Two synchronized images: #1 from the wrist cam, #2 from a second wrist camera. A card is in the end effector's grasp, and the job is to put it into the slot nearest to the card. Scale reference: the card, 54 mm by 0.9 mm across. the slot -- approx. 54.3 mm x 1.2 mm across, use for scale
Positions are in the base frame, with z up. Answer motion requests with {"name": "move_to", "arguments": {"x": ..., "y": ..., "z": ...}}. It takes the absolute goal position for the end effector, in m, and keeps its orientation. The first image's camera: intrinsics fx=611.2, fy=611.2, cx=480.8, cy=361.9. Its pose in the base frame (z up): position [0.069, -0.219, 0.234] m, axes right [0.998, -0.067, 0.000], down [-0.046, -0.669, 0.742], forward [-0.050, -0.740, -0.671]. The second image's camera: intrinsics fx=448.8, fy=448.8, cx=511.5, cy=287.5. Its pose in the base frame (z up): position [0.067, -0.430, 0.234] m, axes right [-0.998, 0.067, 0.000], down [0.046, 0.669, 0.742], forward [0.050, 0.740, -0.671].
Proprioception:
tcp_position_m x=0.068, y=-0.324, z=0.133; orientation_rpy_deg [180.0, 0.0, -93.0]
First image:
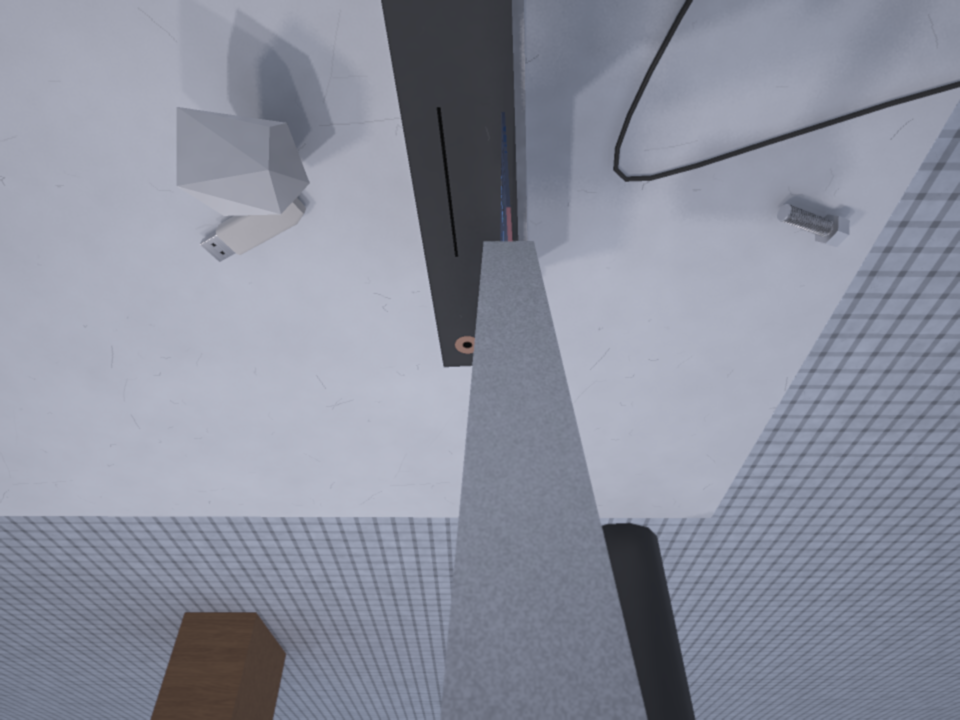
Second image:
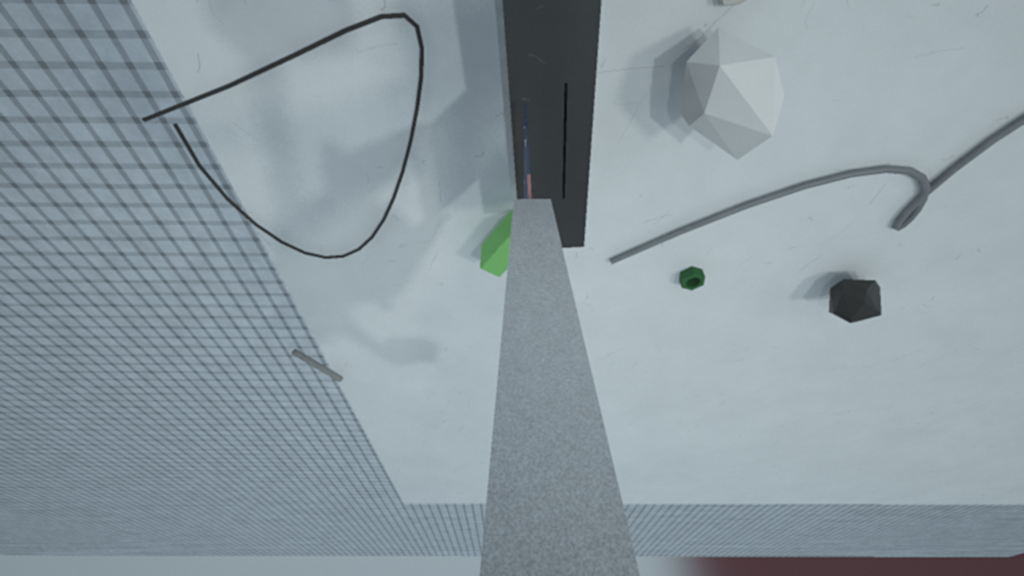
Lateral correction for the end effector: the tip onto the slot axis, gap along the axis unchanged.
{"name": "move_to", "arguments": {"x": 0.051, "y": -0.326, "z": 0.133}}
